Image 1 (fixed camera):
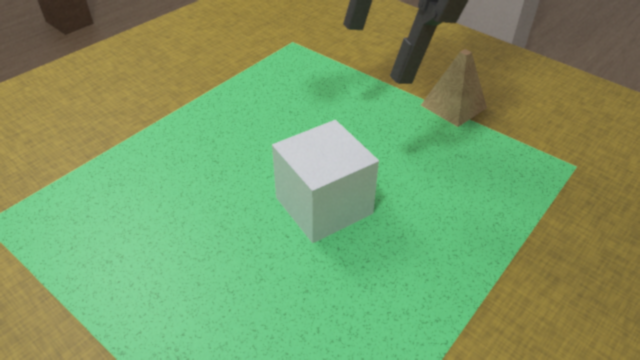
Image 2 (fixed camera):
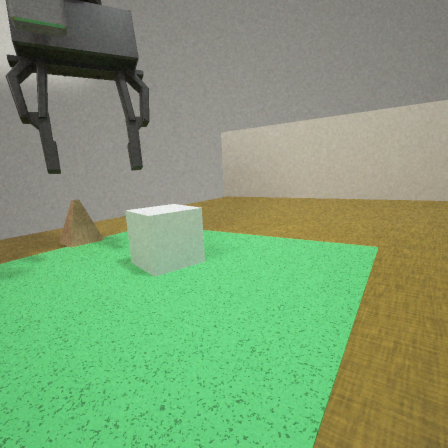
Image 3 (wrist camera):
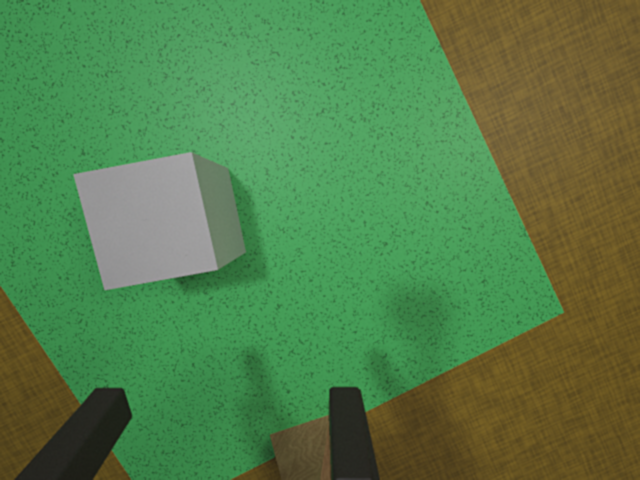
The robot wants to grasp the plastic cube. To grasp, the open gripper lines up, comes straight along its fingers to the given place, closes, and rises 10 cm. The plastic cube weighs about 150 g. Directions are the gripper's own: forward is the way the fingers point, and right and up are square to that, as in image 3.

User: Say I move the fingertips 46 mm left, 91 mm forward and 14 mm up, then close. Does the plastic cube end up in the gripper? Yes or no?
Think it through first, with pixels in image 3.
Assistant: Open fingertips: [137, 257] and [250, 256]
Their height above the table: 11 mm
Way in: clear.
The fingers overlap it by 44 mm from their tips.
Width at the pads: 55 mm
Once gripped, the pads press on it about 5° from head-on.
Weight: about 150 g
Center of mass: [175, 220]
The pads can hold that.
Answer: Yes
